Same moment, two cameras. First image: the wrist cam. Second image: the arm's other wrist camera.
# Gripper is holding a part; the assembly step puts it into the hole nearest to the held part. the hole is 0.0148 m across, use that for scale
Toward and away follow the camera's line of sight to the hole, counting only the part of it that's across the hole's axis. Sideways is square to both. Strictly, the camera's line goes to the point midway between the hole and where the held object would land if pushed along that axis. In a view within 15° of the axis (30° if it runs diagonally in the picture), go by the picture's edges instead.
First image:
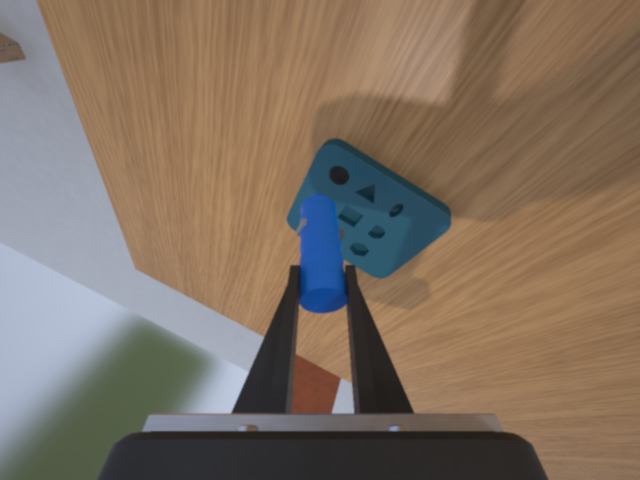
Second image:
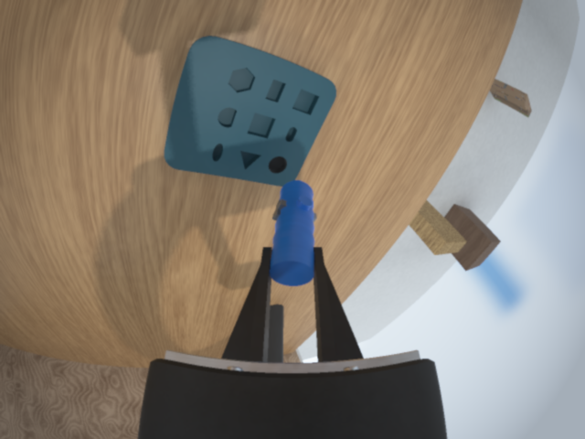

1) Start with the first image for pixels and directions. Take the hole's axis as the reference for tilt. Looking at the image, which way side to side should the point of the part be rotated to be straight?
Right
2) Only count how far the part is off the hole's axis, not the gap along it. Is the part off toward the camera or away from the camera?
away from the camera
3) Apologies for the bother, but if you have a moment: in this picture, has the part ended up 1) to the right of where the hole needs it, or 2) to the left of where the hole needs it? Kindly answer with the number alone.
2
